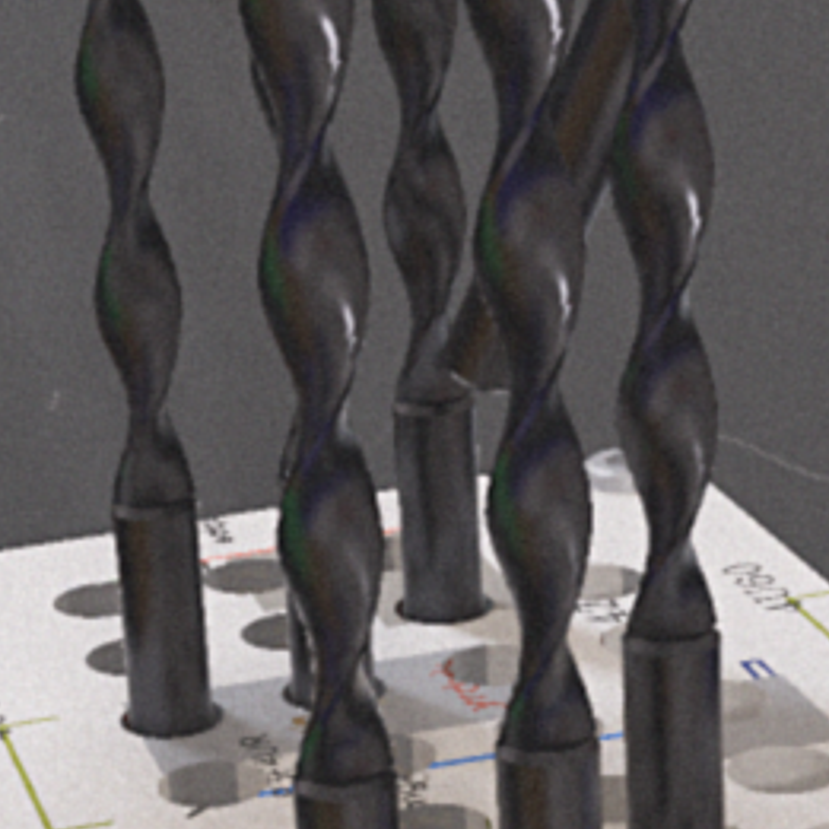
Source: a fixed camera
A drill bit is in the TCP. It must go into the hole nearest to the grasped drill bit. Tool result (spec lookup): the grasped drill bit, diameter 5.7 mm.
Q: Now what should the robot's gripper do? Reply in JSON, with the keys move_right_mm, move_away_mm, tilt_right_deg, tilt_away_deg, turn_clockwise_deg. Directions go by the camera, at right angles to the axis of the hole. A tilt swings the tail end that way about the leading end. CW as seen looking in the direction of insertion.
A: {"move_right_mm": 0.2, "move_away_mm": -0.1, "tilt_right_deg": -23, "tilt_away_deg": 11, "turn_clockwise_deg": 0}
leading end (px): [478, 373]
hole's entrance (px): [494, 665]
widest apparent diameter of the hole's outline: 106 px
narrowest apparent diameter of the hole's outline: 41 px
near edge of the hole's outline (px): [495, 686]
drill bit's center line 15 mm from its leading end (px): [563, 176]
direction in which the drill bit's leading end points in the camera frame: [-0.26, 0.79, 0.56]
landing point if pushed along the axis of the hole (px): [491, 664]
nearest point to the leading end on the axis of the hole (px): [481, 374]
